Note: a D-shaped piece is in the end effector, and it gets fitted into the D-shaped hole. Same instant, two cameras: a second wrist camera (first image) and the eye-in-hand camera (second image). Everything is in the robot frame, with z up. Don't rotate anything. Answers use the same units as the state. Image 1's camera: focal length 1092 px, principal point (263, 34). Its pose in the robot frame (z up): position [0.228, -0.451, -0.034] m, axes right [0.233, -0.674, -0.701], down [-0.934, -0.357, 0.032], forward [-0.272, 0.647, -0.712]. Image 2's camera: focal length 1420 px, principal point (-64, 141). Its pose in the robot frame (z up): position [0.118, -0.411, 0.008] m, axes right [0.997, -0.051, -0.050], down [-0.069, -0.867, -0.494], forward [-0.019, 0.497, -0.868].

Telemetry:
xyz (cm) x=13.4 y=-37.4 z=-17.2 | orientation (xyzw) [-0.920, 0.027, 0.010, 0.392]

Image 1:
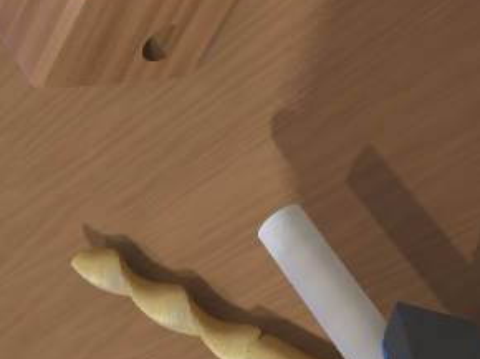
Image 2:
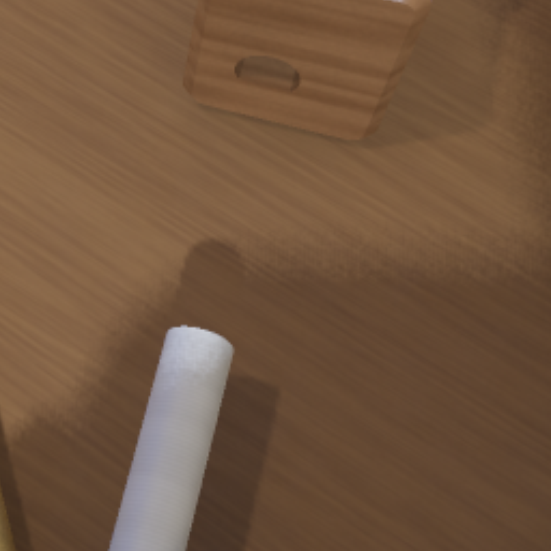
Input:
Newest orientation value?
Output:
[-0.920, 0.027, 0.010, 0.392]
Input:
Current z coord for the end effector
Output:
-17.2
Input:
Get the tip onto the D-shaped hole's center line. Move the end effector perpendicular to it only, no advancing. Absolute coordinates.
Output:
x=13.4 y=-37.4 z=-17.6
